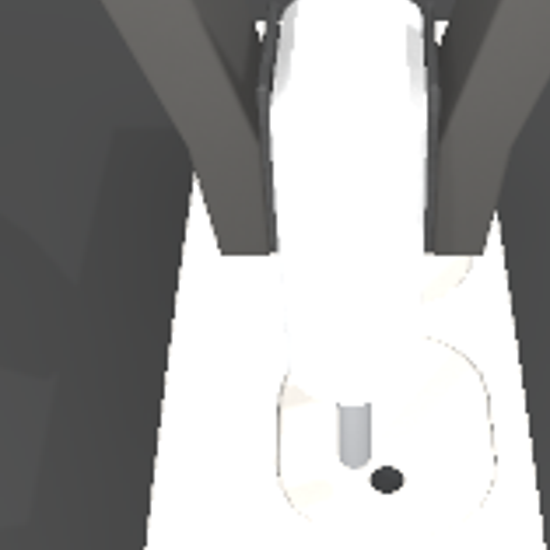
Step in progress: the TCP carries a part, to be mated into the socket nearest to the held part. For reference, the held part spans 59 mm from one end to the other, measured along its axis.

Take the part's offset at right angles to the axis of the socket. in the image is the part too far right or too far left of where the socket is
too far left
